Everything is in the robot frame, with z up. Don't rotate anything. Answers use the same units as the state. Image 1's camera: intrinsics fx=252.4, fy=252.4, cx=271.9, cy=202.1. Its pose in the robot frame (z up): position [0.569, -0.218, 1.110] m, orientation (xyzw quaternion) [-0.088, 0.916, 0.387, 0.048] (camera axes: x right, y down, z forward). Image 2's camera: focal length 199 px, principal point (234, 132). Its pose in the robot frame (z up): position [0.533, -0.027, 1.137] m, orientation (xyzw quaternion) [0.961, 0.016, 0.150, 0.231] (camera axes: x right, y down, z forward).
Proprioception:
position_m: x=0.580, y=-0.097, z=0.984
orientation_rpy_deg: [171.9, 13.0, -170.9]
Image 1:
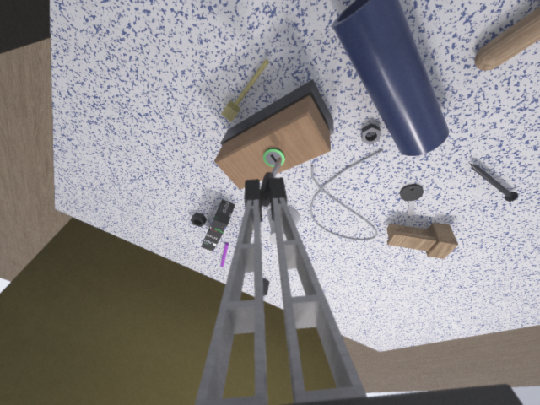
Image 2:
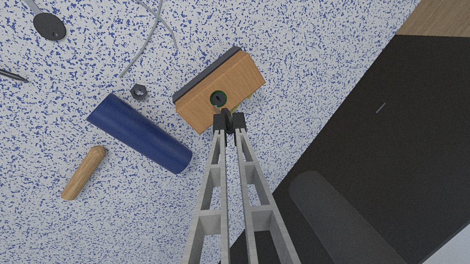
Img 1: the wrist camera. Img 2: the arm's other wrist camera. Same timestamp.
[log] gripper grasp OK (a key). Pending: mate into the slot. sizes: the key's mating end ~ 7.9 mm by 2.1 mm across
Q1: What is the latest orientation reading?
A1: [171.9, 13.0, -170.9]
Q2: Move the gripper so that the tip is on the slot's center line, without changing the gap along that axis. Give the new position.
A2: x=0.586, y=-0.091, z=0.984
